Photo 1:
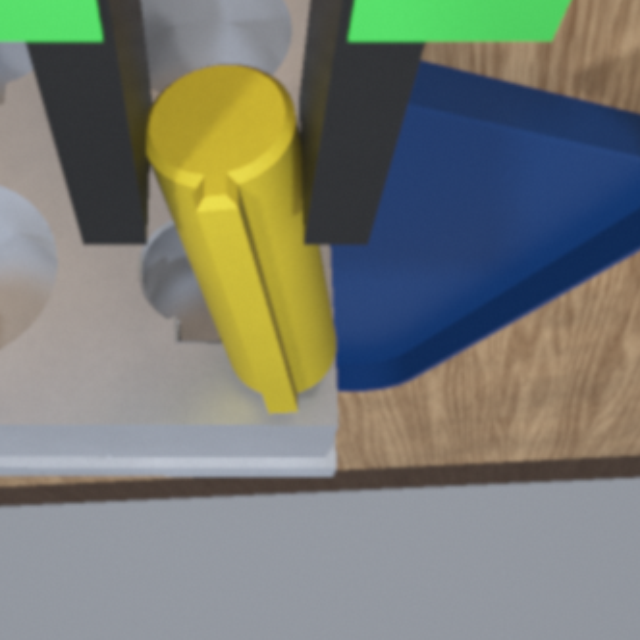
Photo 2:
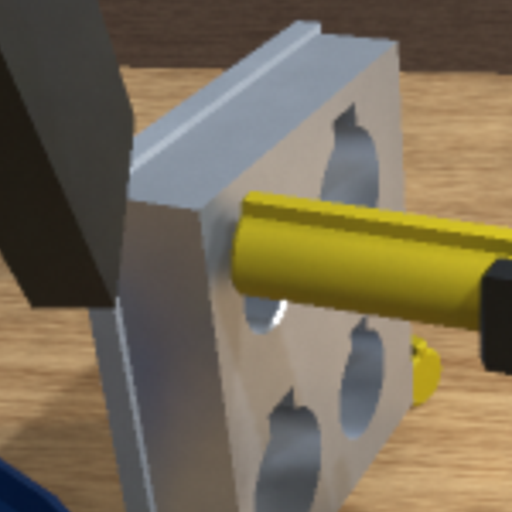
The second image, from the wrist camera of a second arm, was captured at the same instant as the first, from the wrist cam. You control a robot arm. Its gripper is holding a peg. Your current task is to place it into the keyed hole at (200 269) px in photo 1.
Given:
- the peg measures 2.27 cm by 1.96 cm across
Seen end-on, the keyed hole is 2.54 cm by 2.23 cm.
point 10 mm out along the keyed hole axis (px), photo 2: [307, 290]
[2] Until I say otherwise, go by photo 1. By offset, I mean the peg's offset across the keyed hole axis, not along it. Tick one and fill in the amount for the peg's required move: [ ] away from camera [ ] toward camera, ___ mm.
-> Away from camera, 16.0 mm
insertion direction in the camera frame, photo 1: [-0.01, 0.42, 0.91]
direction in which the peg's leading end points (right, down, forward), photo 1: [0.17, 0.50, 0.85]
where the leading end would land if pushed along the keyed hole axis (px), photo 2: [228, 246]
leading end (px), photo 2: [242, 248]
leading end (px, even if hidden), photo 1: [282, 348]
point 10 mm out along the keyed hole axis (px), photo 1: [199, 246]
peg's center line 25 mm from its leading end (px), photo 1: [263, 281]
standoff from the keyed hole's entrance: 3.3 mm
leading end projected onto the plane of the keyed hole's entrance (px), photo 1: [281, 354]
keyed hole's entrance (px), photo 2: [268, 283]
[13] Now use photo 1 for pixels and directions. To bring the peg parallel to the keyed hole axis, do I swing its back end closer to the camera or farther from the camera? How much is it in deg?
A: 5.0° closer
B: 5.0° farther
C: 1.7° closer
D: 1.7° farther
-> A
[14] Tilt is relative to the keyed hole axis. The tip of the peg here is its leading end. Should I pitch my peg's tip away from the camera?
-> Yes.
